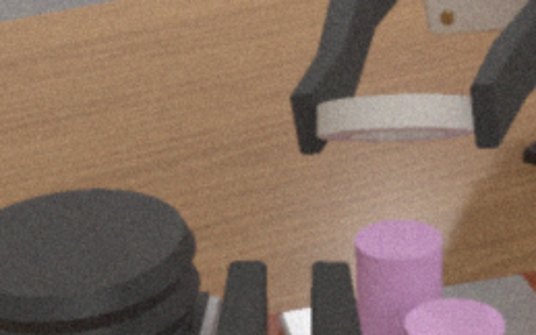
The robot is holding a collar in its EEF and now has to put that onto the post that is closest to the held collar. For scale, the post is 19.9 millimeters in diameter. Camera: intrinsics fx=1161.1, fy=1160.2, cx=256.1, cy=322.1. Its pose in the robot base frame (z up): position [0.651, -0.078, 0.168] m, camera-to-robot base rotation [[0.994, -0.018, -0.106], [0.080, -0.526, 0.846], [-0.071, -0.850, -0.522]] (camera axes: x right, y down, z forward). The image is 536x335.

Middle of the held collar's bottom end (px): [397, 135]
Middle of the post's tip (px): [398, 239]
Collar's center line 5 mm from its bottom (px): [397, 112]
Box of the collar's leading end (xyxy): [318, 127, 478, 142]
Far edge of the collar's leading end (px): [397, 141]
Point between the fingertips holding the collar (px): [392, 120]
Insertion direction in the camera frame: [0.07, 0.85, 0.52]
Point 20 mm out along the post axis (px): [397, 158]
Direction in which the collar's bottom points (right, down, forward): [0.02, 1.00, 0.07]
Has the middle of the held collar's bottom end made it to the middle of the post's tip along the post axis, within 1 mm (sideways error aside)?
No
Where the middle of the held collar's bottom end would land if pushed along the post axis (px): [398, 230]
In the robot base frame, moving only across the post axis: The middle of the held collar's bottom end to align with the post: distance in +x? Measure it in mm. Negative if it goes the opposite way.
-0.1
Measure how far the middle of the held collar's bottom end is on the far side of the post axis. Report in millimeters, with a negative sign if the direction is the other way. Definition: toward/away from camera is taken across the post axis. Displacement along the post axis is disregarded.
4.6
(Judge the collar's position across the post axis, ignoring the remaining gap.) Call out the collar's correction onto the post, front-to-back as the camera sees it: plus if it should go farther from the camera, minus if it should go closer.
-4.6 mm
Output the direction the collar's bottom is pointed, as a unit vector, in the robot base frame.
[0.00, -0.46, -0.89]
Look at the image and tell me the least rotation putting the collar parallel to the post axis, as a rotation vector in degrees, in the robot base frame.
[28, 0, 0]
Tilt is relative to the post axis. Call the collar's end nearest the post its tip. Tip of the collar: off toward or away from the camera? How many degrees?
Toward, 28°
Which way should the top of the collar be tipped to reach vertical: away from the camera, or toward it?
toward
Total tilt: 28°
